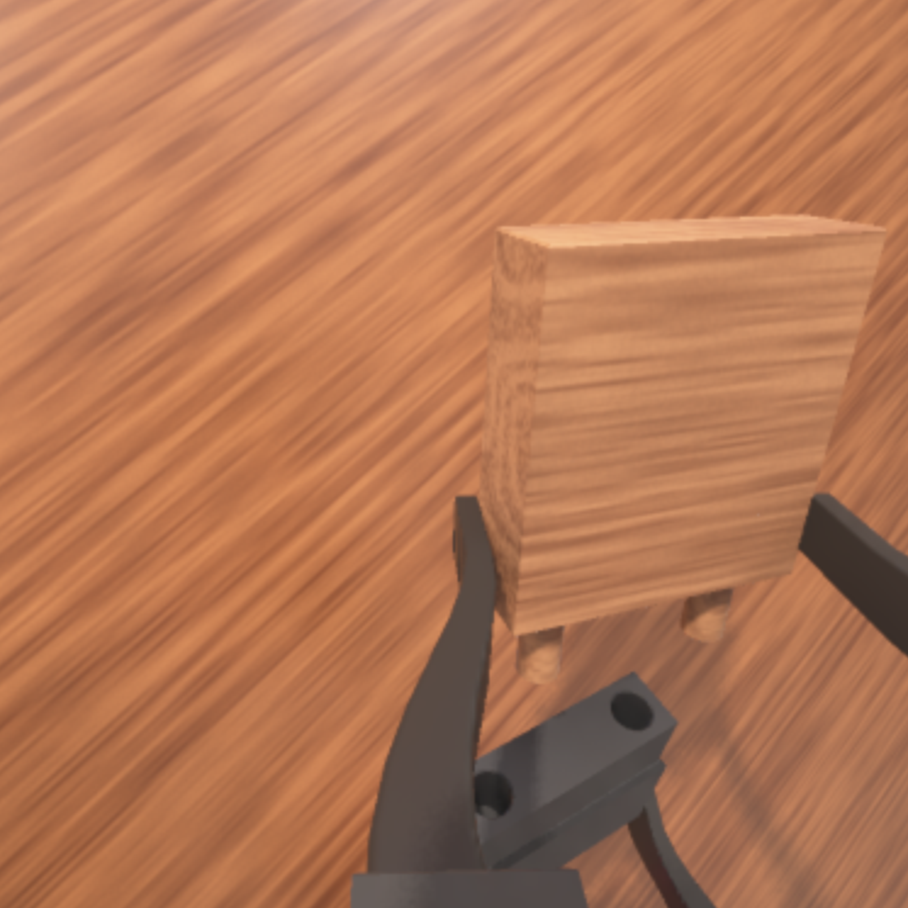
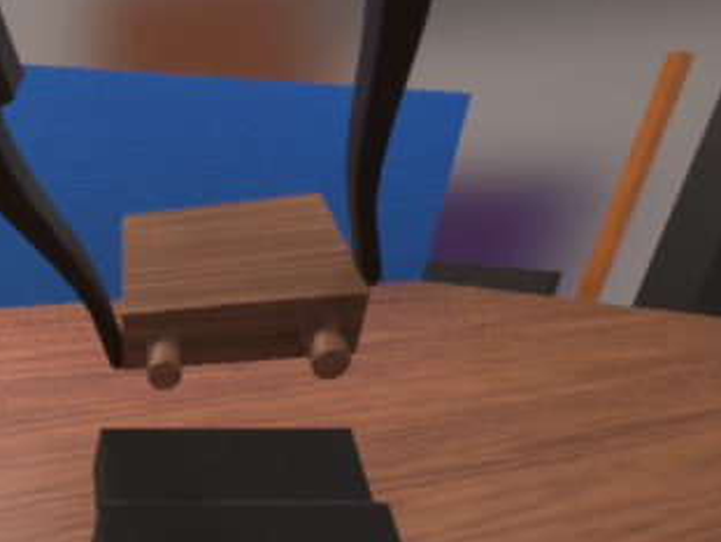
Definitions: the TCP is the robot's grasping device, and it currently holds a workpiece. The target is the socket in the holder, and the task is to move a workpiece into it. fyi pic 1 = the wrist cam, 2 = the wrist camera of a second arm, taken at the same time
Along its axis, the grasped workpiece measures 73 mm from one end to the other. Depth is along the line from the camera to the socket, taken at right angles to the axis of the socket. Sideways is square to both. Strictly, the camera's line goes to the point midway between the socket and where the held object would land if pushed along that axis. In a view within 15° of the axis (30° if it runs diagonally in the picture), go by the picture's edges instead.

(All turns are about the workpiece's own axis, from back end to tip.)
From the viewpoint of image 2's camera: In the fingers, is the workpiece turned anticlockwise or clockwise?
clockwise

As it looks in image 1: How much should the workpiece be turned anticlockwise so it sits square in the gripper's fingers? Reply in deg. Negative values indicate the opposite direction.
-16

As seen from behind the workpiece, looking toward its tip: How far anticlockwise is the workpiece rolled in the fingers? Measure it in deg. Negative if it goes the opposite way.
16

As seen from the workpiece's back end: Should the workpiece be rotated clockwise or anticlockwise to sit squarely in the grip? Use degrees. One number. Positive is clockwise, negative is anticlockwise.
16
